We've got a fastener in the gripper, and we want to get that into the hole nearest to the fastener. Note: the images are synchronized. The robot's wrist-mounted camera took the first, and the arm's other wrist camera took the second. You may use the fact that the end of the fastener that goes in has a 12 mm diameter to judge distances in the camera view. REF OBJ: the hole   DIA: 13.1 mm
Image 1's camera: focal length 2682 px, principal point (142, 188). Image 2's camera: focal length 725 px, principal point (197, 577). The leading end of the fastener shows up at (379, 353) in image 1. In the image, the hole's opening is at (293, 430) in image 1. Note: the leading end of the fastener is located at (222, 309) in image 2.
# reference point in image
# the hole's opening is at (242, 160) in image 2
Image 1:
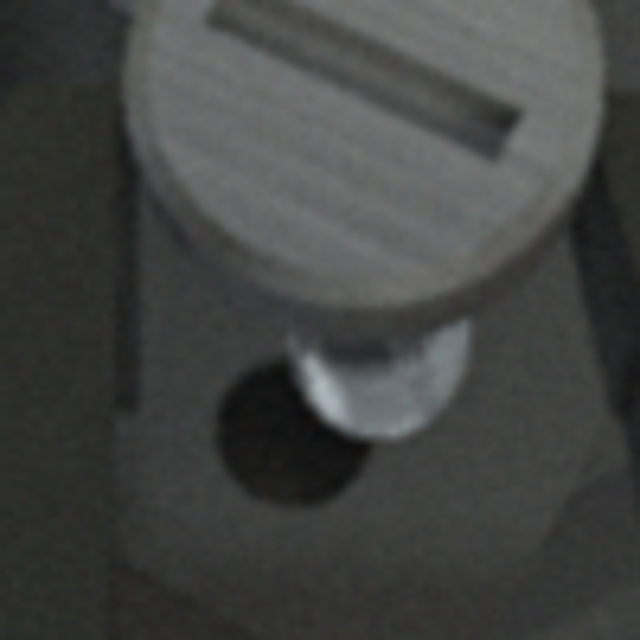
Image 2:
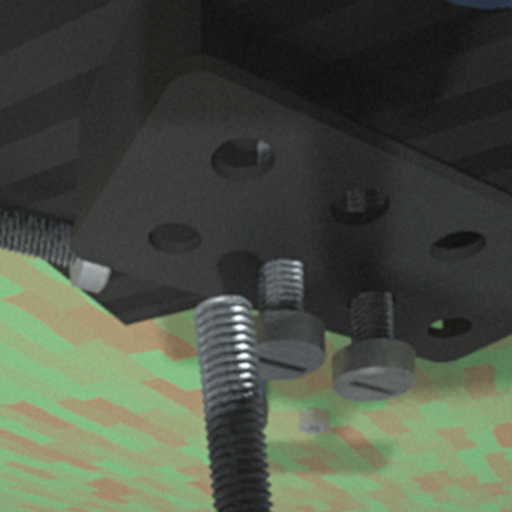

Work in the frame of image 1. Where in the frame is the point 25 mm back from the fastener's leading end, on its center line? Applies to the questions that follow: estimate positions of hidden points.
(373, 265)

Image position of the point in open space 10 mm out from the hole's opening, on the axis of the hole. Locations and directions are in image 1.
(301, 406)

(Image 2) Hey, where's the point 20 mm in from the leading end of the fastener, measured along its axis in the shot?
(232, 405)

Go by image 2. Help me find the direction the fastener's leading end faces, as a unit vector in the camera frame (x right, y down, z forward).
[-0.09, -0.99, 0.13]

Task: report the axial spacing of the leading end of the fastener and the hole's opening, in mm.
32.7

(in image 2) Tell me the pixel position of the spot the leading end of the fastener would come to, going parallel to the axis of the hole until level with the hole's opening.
(223, 158)

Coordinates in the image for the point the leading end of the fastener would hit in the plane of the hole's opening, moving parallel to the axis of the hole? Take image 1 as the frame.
(343, 439)

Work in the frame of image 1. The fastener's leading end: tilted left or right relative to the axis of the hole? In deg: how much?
5.9° right

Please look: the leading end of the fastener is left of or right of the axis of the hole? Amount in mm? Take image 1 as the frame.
4.0 mm right

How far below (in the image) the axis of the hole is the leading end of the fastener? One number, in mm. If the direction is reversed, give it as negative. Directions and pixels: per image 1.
0.7

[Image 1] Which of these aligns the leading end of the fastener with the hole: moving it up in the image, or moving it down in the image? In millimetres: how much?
0.7 mm up
